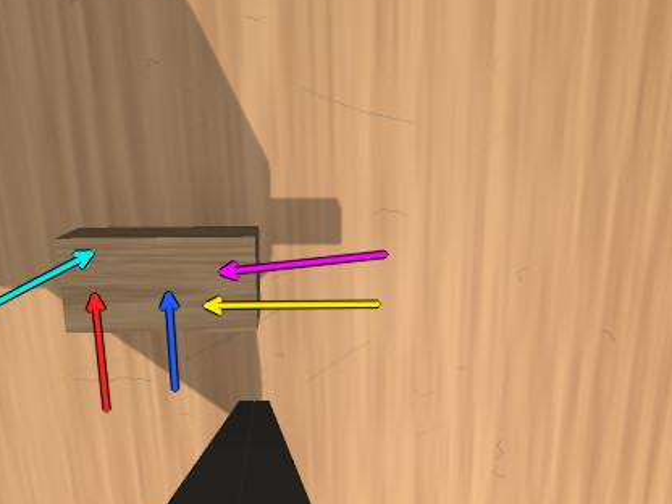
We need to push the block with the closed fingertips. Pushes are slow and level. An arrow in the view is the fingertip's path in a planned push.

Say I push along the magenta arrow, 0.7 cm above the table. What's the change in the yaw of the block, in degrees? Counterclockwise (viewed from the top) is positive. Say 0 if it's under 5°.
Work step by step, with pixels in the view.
The push goes from (384, 254) to (222, 272).
In the view, it goes mostly left.
The center of mass is at (165, 277).
The push's line passes through the center of mass.
Pushing left, through the center of mass, slides it with almost no turn.
Answer: 0
